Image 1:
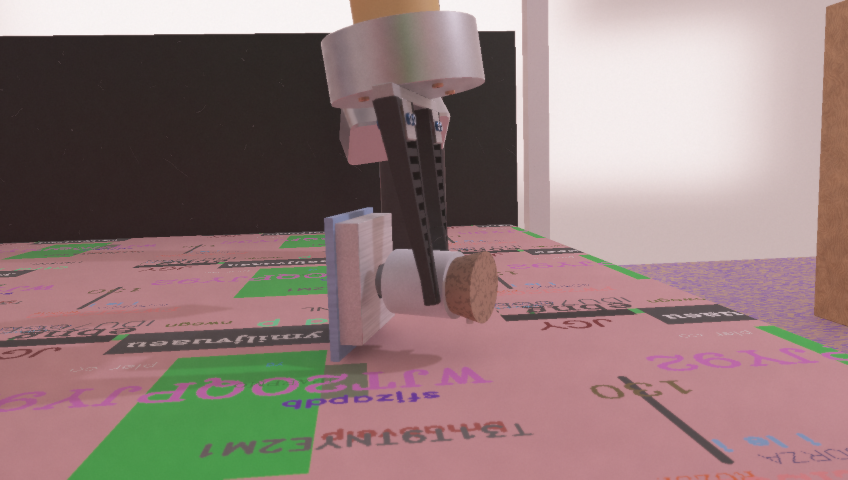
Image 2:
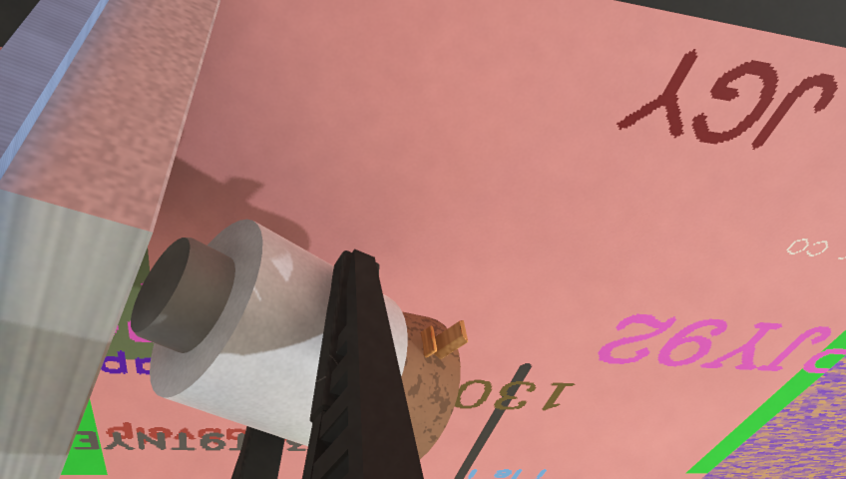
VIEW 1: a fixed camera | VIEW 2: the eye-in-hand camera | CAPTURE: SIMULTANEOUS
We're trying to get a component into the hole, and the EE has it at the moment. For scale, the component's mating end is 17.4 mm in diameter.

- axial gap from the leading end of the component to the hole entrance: 5.2 mm

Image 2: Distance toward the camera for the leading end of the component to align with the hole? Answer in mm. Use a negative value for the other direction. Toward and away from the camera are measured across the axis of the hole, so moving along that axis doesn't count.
7.7

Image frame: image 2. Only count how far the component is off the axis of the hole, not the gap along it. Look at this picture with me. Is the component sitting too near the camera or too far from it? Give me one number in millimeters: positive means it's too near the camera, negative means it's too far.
-7.7 mm
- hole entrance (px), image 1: (380, 281)
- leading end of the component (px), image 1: (383, 280)
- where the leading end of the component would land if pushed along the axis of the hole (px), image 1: (373, 280)

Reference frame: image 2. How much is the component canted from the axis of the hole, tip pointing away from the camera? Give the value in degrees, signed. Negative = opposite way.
-12

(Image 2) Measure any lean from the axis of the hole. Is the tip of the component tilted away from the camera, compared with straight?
No
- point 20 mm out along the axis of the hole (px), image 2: (281, 241)

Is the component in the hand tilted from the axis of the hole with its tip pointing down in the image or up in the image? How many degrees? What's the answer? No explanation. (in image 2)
up, 11°
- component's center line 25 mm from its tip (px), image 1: (428, 283)
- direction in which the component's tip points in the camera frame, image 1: [-0.89, -0.04, 0.45]
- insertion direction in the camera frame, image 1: [-0.98, 0.00, 0.19]
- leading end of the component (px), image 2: (159, 283)
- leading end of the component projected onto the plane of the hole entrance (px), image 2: (124, 274)
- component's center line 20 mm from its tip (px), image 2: (264, 330)
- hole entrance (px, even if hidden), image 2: (150, 201)
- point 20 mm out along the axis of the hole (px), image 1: (418, 281)

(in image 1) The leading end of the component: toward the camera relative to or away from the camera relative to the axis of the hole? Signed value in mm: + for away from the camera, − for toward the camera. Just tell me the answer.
-13.9

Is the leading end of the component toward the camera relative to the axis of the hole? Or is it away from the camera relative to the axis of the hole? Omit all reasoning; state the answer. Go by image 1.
toward
